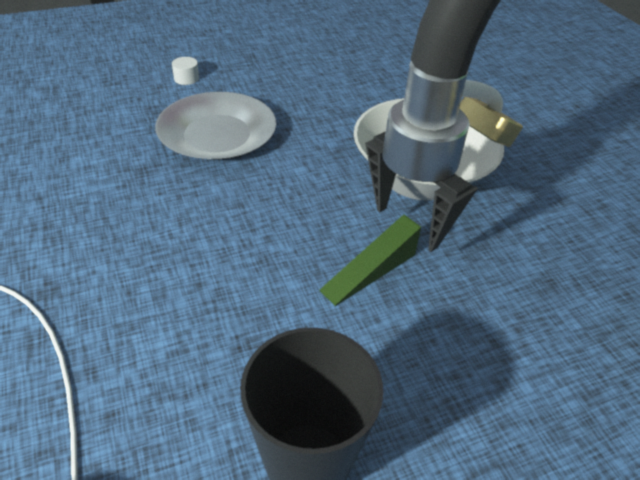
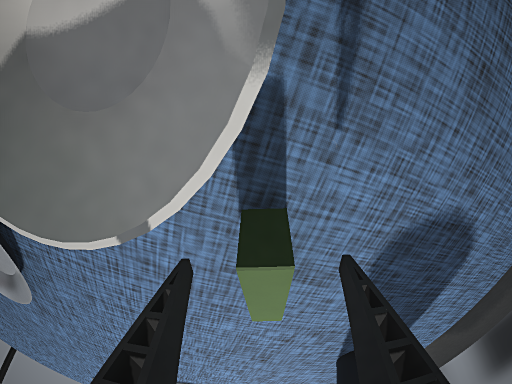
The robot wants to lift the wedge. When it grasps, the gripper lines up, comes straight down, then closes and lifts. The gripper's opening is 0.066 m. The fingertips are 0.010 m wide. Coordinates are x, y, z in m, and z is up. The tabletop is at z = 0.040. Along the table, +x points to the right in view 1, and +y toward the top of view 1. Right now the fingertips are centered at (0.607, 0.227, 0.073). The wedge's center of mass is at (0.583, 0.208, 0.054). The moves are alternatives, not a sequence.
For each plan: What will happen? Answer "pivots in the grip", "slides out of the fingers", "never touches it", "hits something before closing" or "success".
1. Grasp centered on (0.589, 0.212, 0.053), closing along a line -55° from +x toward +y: success
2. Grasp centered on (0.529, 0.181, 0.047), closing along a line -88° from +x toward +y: slides out of the fingers
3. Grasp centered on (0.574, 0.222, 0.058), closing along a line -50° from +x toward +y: success
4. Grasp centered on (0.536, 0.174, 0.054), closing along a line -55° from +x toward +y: never touches it
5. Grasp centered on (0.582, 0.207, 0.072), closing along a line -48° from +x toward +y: never touches it
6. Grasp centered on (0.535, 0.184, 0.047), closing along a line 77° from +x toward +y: slides out of the fingers
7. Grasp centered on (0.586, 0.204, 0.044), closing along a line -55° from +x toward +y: success
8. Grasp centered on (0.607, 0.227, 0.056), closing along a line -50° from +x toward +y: success
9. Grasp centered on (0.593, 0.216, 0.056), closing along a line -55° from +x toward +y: success
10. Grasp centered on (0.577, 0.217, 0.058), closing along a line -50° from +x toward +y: success
